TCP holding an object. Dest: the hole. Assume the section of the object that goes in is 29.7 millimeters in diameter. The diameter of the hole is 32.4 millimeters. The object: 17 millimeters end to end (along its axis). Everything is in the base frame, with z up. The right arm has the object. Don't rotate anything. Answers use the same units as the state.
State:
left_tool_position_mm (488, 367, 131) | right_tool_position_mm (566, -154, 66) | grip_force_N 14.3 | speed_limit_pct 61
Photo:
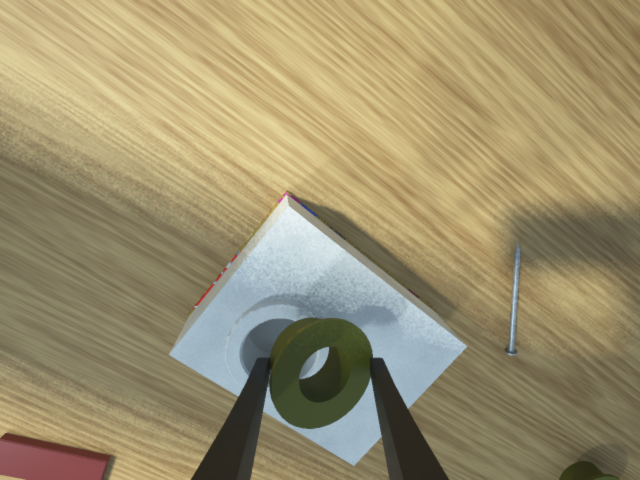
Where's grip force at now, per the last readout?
14.3 N
